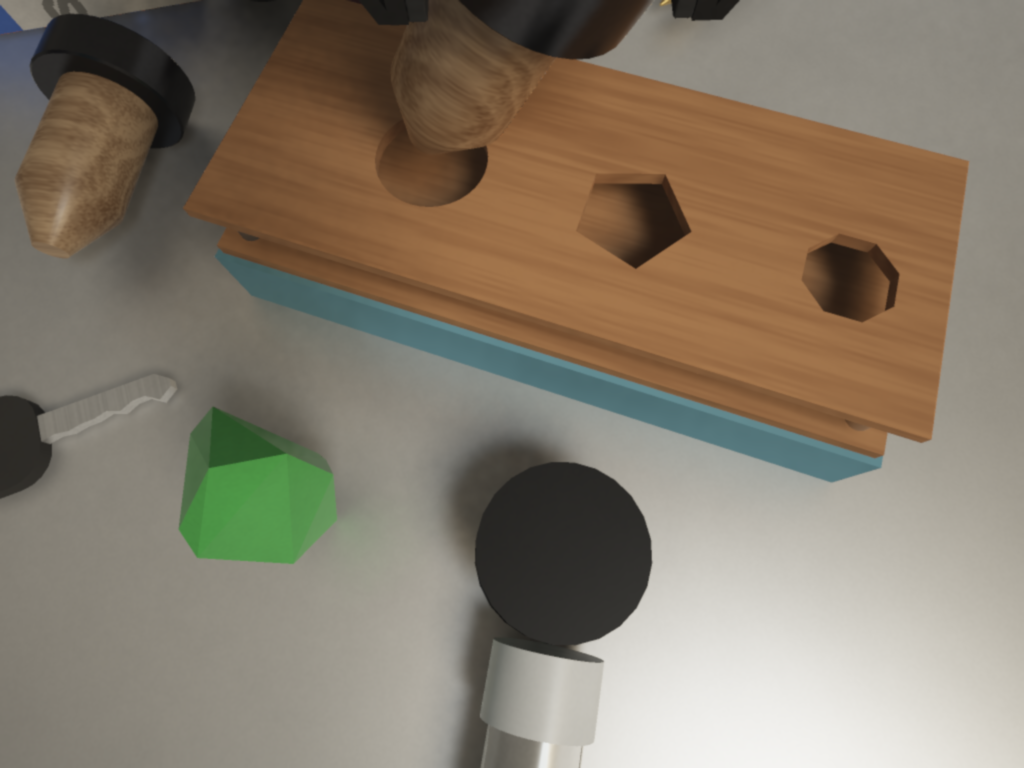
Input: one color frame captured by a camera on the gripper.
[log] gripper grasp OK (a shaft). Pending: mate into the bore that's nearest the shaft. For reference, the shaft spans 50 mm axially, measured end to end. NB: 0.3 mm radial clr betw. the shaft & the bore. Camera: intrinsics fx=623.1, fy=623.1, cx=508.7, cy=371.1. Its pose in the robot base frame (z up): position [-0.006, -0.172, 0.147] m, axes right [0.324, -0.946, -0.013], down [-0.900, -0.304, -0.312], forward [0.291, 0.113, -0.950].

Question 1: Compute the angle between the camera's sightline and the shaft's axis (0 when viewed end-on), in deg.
42°
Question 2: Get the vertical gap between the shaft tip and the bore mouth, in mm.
5.5 mm
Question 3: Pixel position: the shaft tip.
(427, 137)
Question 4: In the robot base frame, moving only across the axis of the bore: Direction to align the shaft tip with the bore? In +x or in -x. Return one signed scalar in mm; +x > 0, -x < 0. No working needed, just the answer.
-0.1
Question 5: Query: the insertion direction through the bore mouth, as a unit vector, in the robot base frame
[0.00, 0.00, -1.00]
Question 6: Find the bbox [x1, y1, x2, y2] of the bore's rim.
[375, 111, 488, 206]
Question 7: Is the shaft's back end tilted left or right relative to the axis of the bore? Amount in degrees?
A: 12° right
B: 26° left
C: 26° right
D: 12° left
C
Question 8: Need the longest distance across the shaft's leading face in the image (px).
41 px
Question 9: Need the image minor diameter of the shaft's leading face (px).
30 px
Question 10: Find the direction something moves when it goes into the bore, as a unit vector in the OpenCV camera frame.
[0.01, 0.31, 0.95]
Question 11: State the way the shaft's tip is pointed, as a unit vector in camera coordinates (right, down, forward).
[-0.44, 0.28, 0.85]
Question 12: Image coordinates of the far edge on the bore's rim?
(422, 112)
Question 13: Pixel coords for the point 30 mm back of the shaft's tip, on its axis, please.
(498, 7)
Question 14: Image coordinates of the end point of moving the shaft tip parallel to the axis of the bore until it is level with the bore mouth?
(431, 157)
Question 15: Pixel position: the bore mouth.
(431, 157)
